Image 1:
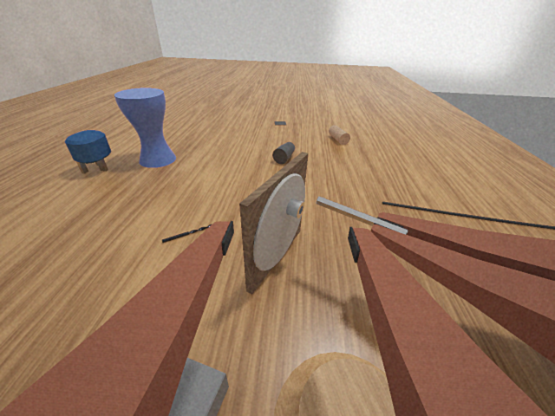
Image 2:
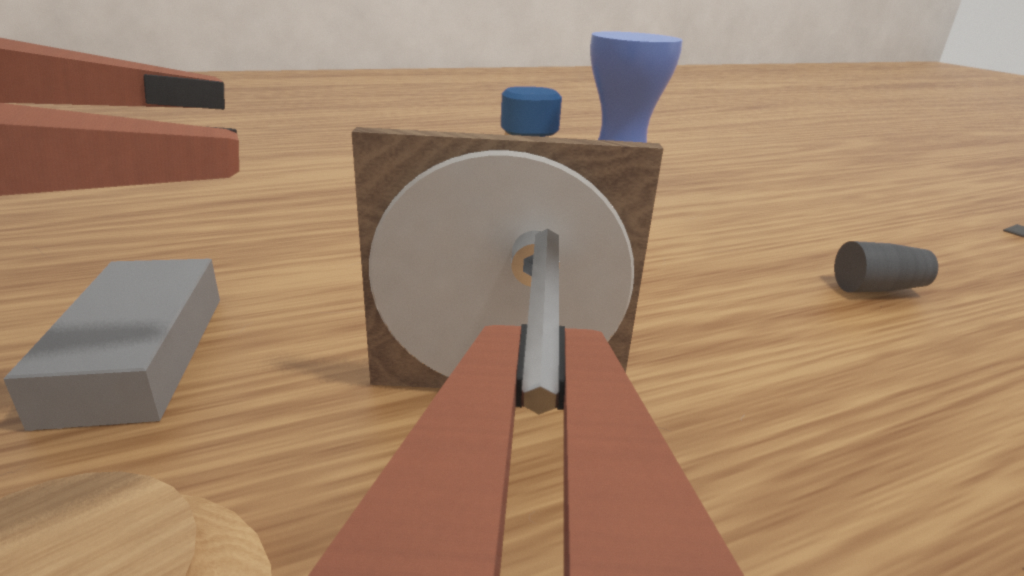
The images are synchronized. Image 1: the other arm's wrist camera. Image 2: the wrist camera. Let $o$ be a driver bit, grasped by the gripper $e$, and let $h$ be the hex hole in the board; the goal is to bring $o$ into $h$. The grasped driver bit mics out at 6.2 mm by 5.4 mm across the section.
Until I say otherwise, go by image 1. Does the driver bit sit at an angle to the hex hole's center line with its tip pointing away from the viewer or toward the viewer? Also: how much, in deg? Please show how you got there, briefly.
If it were straight, the driver bit would be seen about 75° from end-on
It's seen about 74° from end-on
Its tail end leans 75 - 74 = 1° toward the viewer, so its tip points away from the viewer
=> Away, 1°
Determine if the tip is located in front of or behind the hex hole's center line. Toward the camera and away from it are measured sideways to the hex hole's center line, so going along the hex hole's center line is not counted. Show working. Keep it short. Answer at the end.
Image 1: tip at (317, 199), hex hole at (301, 210)
Image 2: tip at (547, 240), hex hole at (535, 265)
Let g be the gap along the axis, d the offset away from image 1's camera, and s the offset downward in image 1
s ≈ -10.3 mm
In image 1 it looks 8.2 mm out along the axis: 0.95 g + 0.3 d + 0.01 s = 8.2
In image 2 it looks 2.9 mm across the axis (right is positive): 0.73 d - 0.68 s = 2.9
Solving: g = 10.5 mm, d = -5.6 mm
=> In front
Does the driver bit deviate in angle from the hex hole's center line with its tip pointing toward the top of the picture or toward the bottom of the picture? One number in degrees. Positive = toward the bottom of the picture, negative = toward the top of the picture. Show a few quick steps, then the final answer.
Tip at (317, 199)
50 mm back along its center line: (395, 229)
If it were straight, that would be at (396, 225)
The difference has a component of 4.4 px toward the bottom of the picture
At about 1.71 px/mm, that's 4.4 / 1.71 = 2.6 mm
Its tail end leans asin(2.6 / 50) = 3° that way, so its tip points toward the top of the picture
=> -3
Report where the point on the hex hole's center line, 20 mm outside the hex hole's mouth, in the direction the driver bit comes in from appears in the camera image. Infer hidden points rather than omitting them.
(327, 219)
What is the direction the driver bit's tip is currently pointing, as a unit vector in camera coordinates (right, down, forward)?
[-0.84, -0.36, 0.41]
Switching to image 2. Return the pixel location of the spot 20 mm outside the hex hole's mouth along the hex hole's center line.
(536, 304)
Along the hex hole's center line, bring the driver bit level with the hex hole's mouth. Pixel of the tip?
(545, 223)
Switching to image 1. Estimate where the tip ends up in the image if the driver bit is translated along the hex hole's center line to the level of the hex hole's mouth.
(303, 195)
